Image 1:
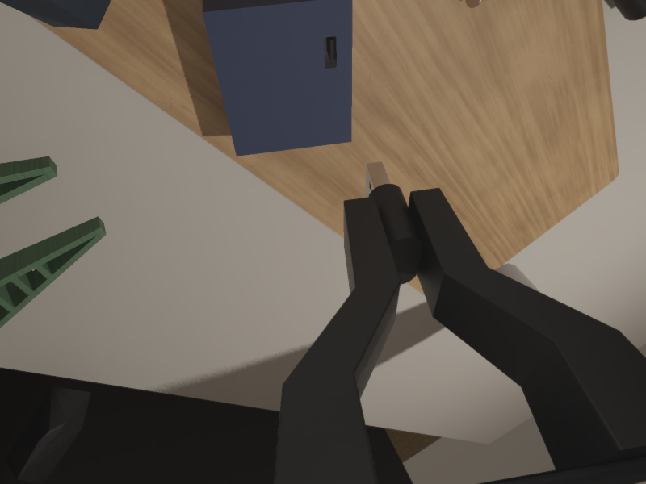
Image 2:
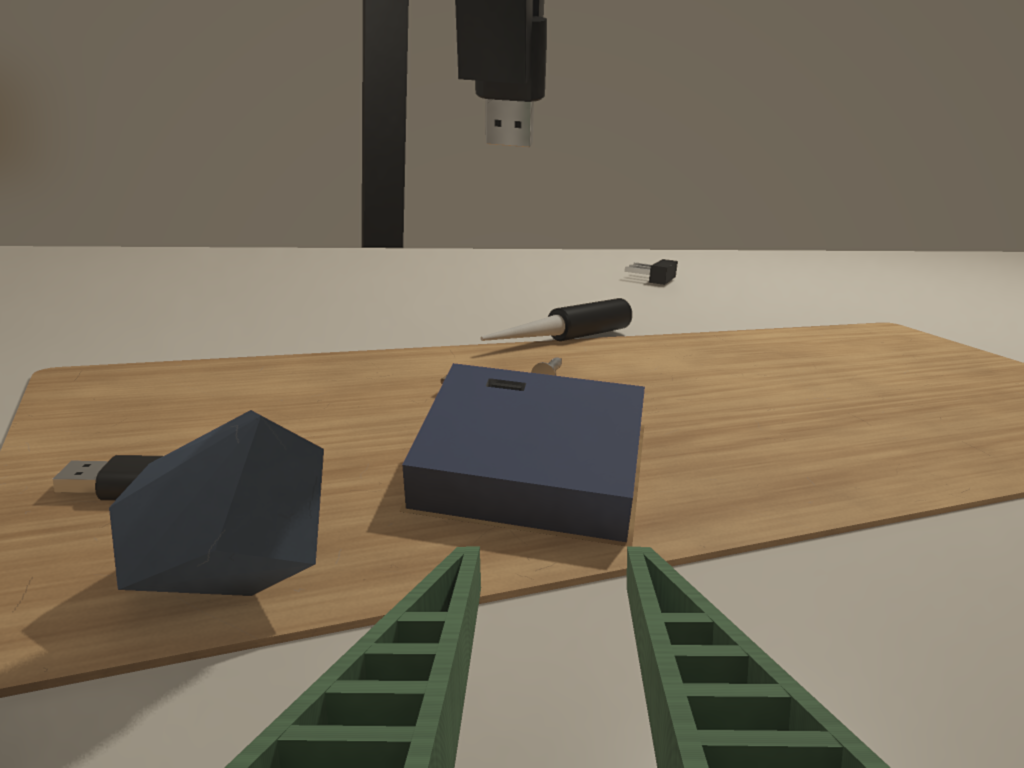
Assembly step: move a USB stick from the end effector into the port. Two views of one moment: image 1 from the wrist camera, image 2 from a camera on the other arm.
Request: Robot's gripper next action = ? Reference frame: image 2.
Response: It's lined up and straight, so guide it straight in.
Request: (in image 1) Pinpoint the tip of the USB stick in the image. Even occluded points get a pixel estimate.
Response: [373, 178]
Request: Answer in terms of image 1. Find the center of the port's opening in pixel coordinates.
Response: [330, 52]
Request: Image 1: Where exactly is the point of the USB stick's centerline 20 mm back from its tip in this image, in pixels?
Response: [390, 230]
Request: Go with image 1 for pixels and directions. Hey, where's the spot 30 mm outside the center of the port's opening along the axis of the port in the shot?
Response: [343, 92]
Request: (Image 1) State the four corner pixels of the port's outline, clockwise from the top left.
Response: [323, 37], [336, 36], [336, 67], [324, 68]
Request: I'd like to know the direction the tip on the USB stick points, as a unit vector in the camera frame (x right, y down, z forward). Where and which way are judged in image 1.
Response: [-0.14, -0.74, 0.65]
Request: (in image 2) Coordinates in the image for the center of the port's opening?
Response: [506, 384]
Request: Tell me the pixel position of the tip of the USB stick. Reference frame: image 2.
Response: [509, 143]
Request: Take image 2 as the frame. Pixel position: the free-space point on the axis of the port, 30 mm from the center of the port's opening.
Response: [507, 301]
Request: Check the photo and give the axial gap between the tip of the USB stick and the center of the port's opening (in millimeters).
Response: 77.0
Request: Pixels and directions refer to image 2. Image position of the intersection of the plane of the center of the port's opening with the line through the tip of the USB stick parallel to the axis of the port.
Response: [506, 384]
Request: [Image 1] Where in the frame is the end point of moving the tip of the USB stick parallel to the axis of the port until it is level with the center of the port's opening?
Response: [330, 53]
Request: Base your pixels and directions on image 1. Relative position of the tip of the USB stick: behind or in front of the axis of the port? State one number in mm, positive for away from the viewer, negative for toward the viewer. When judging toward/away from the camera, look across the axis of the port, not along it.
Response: 0.0
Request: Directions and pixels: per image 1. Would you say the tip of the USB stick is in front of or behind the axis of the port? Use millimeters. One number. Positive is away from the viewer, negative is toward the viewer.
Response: 0.0
